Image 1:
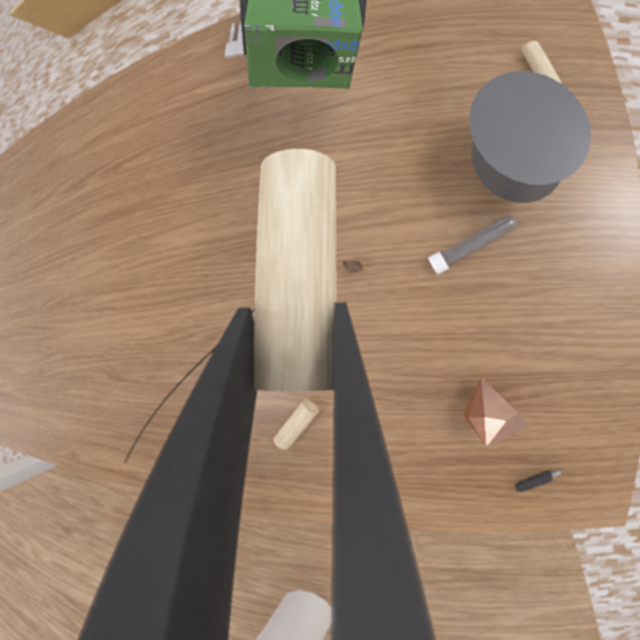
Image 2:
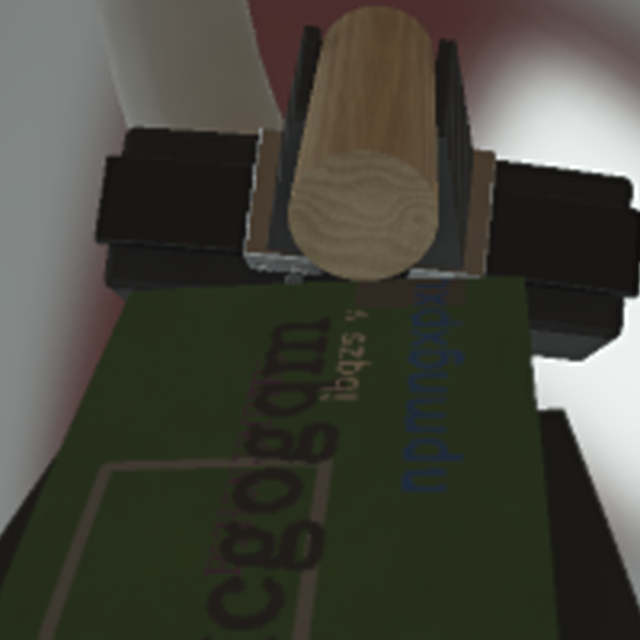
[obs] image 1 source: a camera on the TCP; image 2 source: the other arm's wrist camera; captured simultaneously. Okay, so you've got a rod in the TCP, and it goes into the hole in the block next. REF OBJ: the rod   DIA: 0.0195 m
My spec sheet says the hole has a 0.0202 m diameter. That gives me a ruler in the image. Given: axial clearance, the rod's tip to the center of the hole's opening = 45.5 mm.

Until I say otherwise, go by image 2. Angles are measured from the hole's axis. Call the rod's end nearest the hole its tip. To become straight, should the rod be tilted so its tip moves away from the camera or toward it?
It should be tilted so its tip moves toward the camera.

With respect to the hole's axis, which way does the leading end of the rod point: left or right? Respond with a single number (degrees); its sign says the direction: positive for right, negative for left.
+2

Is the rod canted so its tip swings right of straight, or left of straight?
Right

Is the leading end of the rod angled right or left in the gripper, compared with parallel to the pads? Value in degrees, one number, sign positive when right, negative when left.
+2

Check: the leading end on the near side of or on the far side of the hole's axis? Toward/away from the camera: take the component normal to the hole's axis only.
Far side

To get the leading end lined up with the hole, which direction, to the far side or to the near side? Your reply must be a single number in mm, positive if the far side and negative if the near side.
-2.7
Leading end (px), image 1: x=298, y=168
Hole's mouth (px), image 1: x=307, y=61
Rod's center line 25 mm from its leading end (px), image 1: x=296, y=257
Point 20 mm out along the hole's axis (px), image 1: x=307, y=104
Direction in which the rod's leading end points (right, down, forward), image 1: [0.00, -1.00, 0.08]
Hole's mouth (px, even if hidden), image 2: x=357, y=403
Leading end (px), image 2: x=363, y=217
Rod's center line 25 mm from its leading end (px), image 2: x=370, y=136
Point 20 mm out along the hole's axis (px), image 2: x=370, y=299
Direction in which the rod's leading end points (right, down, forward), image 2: [0.00, 0.70, -0.72]
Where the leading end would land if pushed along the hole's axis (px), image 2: x=331, y=422
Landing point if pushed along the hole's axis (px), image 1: x=299, y=56
